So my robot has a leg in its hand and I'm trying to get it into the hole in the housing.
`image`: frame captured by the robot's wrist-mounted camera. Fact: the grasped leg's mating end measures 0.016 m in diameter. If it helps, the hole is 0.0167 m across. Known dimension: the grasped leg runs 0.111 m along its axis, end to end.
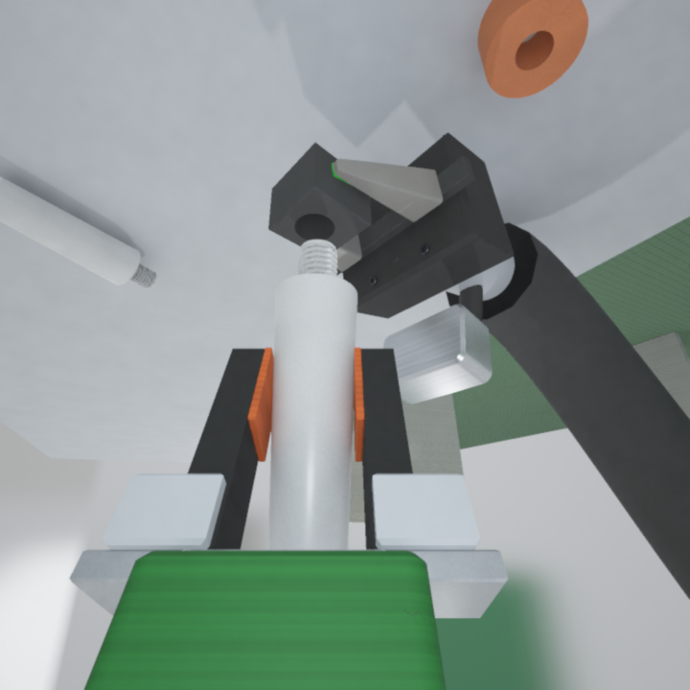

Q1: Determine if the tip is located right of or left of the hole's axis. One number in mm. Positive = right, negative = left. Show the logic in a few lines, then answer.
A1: Tip at [318, 250], hole at [314, 228]
Gap along the axis ≈ 8.1 mm
Pushed straight in, it lands at [318, 235]
Its miss has a component of 4.0 px right
Scale that way ≈ 2.39 px/mm
Offset = 4.0 / 2.39 = 1.7 mm
Answer: 1.7
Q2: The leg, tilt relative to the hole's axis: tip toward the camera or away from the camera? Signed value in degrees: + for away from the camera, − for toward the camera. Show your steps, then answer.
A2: Tip at [318, 250]
50 mm back along its center line: [314, 363]
If it were straight, that would be at [316, 362]
The difference has a component of 0.9 px away from the camera
At about 1.02 px/mm, that's 0.9 / 1.02 = 0.9 mm
Its back end leans asin(0.9 / 50) = 1° that way, so its tip points toward the camera
Answer: -1
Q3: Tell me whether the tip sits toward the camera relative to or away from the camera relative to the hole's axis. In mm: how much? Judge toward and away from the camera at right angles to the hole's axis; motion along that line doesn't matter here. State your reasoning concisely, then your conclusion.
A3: Tip at [318, 250], hole at [314, 228]
Gap along the axis ≈ 8.1 mm
Pushed straight in, it lands at [318, 235]
Its miss has a component of 6.8 px away from the camera
Scale that way ≈ 1.63 px/mm
Offset = 6.8 / 1.63 = 4.2 mm
Answer: away, 4.2 mm
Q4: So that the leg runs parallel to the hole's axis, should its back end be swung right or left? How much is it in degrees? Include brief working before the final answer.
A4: Tip at [318, 250]
50 mm back along its center line: [314, 363]
If it were straight, that would be at [316, 362]
The difference has a component of 1.8 px left
At about 2.77 px/mm, that's 1.8 / 2.77 = 0.6 mm
Its back end leans asin(0.6 / 50) = 1° that way, so its tip points right
Answer: right, 1°
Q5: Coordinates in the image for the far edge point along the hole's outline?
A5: [314, 241]
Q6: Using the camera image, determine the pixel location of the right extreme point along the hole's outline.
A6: [334, 229]
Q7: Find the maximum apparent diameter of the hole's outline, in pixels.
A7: 40 px
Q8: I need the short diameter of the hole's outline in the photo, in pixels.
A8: 28 px
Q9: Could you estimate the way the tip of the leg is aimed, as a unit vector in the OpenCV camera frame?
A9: [0.00, -0.92, 0.40]
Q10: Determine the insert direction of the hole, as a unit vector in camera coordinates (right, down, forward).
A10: [-0.02, -0.91, 0.41]
